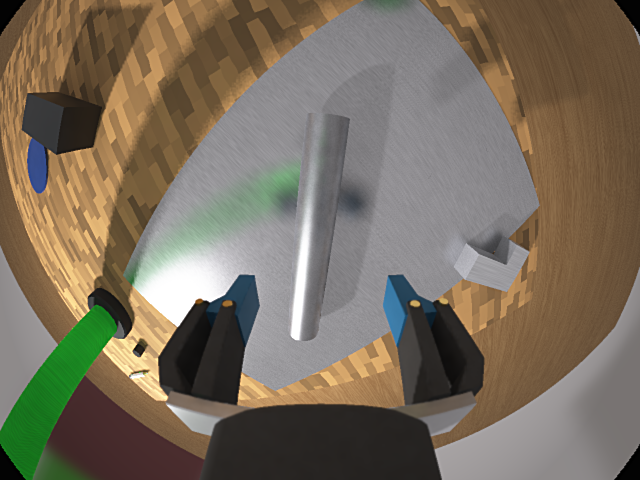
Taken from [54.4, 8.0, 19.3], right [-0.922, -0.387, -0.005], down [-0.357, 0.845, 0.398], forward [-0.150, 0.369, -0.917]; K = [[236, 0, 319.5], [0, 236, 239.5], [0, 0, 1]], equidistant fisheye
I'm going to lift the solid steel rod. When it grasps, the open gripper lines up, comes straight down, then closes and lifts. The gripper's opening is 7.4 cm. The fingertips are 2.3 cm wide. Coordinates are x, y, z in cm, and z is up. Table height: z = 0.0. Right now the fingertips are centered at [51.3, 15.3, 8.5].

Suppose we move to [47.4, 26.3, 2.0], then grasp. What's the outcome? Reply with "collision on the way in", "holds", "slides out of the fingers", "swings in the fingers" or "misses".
misses

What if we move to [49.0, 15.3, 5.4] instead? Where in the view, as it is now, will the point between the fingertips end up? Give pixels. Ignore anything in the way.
[351, 275]

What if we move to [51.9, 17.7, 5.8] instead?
[300, 292]

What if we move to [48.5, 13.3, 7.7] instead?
[379, 273]

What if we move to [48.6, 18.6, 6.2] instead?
[337, 317]
